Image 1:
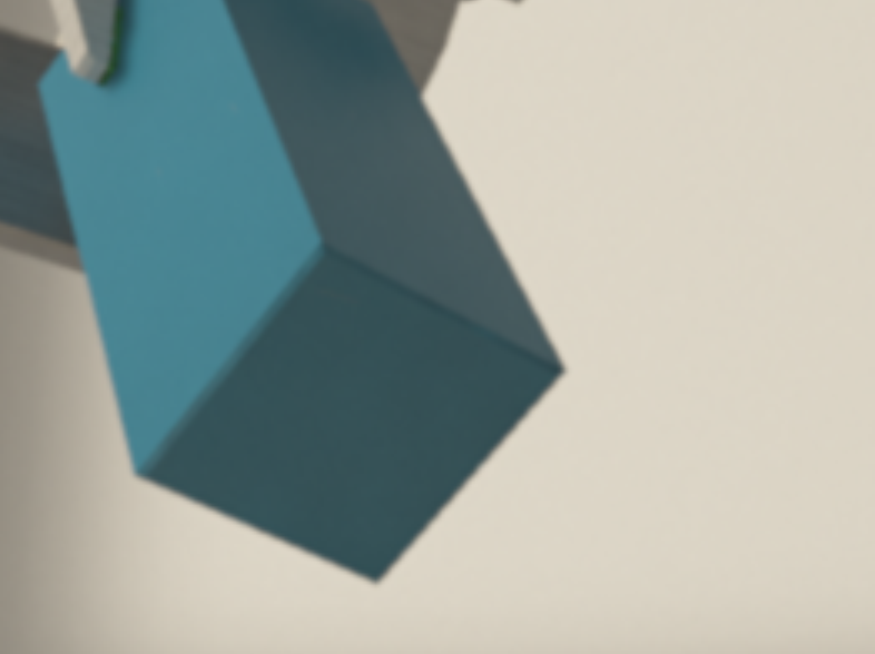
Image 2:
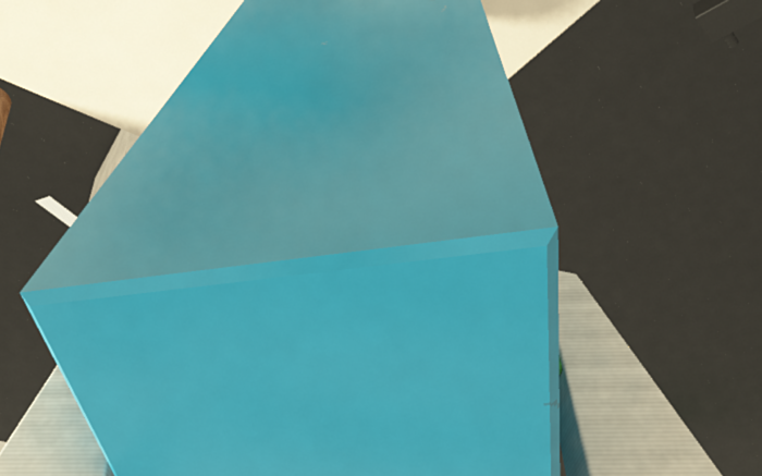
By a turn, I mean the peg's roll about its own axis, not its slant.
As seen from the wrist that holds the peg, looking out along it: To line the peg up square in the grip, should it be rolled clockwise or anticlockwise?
Clockwise

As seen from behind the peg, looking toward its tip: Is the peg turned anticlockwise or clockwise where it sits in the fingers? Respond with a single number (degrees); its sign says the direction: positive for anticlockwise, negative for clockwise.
9

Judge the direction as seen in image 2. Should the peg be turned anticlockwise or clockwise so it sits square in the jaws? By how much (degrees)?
9° clockwise

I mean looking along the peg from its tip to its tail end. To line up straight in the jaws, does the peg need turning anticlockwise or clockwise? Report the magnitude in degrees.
9° anticlockwise
